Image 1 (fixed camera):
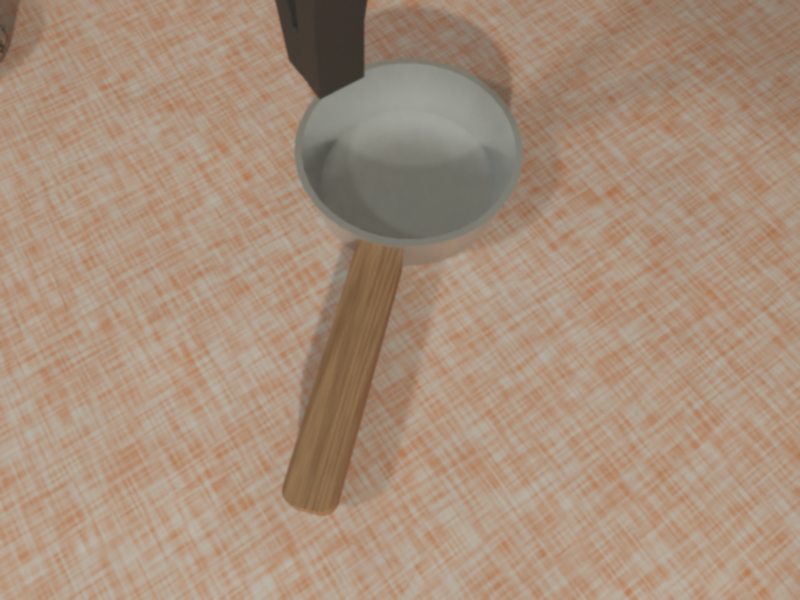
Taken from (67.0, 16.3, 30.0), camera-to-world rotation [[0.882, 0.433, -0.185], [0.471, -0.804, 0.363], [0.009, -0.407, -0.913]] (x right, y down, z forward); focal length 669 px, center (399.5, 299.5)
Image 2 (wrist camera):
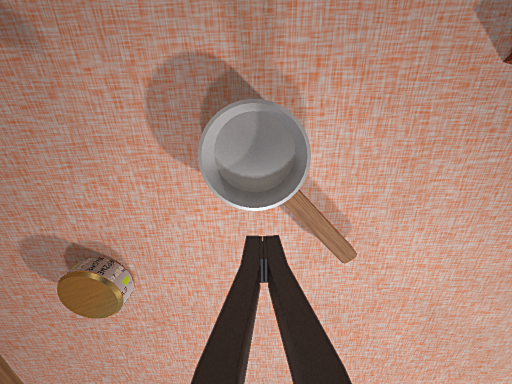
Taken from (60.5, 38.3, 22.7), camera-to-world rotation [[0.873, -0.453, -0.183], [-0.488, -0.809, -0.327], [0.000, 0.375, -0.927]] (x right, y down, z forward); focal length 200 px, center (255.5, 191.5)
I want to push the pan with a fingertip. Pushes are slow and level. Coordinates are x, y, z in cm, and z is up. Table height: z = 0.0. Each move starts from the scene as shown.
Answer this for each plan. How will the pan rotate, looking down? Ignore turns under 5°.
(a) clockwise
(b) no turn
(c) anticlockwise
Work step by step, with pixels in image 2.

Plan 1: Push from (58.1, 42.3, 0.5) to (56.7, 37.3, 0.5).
Center of mass: (262, 164)
Path: (214, 85) to (229, 137)
Looking along the push, its line passes 2.8 cm right of the center of mass.
Pushing on the right turns it counterclockwise.
Answer: c

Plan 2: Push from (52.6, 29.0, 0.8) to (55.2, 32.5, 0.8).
Center of mass: (262, 164)
Path: (237, 214) to (240, 181)
Looking along the push, its line passes 2.3 cm left of the center of mass.
Pushing on the left turns it clockwise.
Answer: a

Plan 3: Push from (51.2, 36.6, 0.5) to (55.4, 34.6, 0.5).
Center of mass: (262, 164)
Path: (192, 167) to (232, 164)
Looking along the push, its line passes 0.1 cm left of the center of mass.
That leaves almost no lever to turn it.
Answer: b

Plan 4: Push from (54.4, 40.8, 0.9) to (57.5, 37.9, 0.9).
Center of mass: (262, 164)
Path: (192, 119) to (232, 129)
Looking along the push, its line passes 2.9 cm left of the center of mass.
Pushing on the left turns it clockwise.
Answer: a
